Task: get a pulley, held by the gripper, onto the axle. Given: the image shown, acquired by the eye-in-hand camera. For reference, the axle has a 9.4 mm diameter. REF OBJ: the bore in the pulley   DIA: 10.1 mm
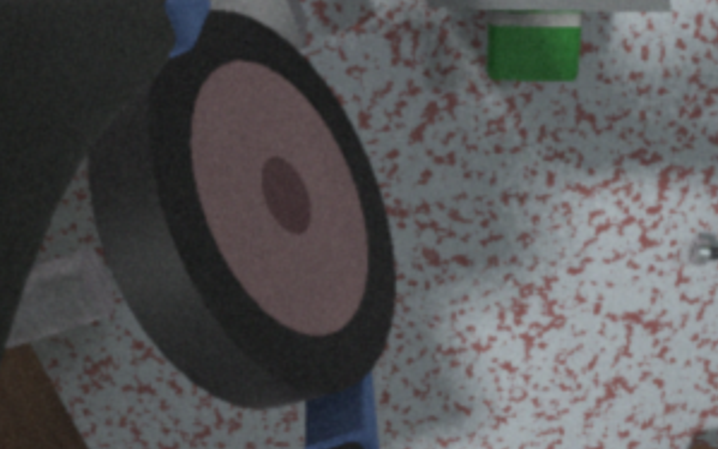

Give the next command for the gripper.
Swing the pulley's rear end 21.1° to the far side, pivoting on its leading end. Move the pulley 2.2 mm toward the bottom of the picture and 0.6 mm to the far side. Then slide it straight on.
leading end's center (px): (223, 220)
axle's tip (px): (97, 282)
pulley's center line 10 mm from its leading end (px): (286, 195)
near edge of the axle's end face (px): (85, 286)
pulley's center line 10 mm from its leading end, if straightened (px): (297, 193)
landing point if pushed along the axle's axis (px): (90, 266)
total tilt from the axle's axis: 21.1°
